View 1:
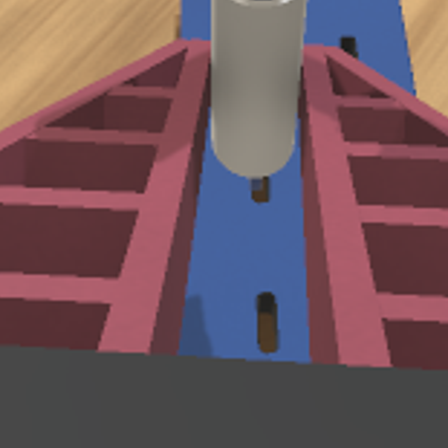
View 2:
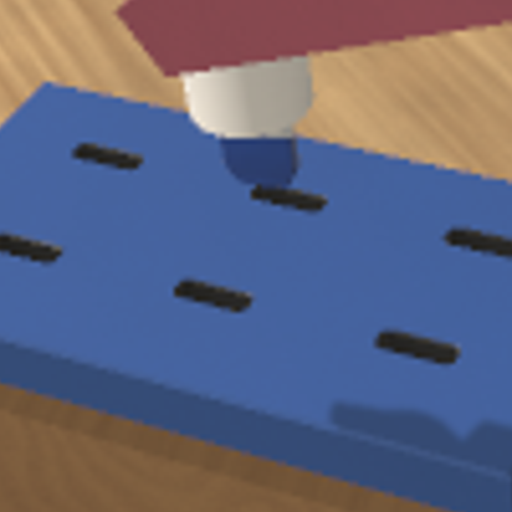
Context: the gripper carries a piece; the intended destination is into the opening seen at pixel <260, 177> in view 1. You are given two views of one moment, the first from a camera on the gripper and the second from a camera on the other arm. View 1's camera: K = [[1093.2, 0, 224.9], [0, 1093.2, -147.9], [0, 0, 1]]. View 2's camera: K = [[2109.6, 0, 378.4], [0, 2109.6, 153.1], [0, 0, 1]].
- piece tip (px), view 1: (251, 174)
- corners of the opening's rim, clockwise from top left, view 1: (251, 154), (266, 154), (269, 201), (253, 201)
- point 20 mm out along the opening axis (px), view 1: (264, 101)
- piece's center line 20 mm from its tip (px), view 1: (255, 86)
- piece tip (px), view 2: (264, 182)
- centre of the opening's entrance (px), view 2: (213, 295)
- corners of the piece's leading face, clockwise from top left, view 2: (241, 175), (292, 182), (288, 189), (237, 182)
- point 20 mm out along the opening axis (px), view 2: (180, 122)
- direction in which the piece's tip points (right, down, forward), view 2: [0.10, 0.79, 0.60]
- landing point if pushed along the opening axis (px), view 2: (289, 330)
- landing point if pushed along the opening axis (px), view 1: (248, 236)
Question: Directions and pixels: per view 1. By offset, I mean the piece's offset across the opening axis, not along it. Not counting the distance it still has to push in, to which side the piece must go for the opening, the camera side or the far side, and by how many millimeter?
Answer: To the far side, 9.1 mm.
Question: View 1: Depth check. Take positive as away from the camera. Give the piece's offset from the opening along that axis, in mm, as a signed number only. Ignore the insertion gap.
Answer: -9.1
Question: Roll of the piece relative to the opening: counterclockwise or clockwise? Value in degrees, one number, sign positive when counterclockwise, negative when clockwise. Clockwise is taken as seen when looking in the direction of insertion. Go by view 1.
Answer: 7.2
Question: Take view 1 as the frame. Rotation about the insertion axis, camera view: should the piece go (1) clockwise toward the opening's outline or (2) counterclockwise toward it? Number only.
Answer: 1
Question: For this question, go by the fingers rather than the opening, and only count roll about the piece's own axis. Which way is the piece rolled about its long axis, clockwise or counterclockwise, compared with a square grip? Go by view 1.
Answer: counterclockwise
